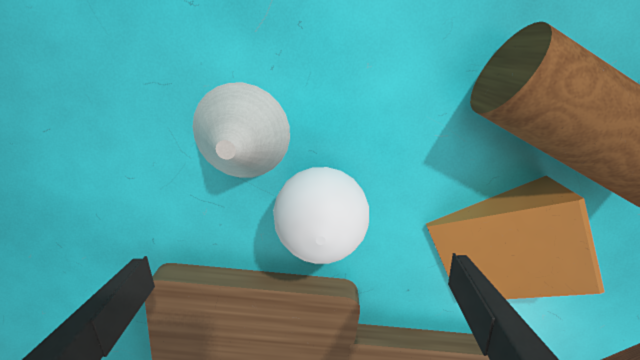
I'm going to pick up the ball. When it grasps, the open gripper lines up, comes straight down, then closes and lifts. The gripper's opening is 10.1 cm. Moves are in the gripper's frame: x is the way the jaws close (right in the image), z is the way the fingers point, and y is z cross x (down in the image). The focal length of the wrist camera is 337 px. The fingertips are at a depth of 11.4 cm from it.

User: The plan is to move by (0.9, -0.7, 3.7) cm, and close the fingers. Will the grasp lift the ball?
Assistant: Yes

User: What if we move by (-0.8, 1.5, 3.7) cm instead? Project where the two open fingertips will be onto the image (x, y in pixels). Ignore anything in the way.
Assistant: (178, 247) and (399, 244)

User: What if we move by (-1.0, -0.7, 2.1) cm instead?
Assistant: (147, 222) and (406, 219)

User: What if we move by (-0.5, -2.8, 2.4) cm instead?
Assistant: (153, 168) and (424, 164)
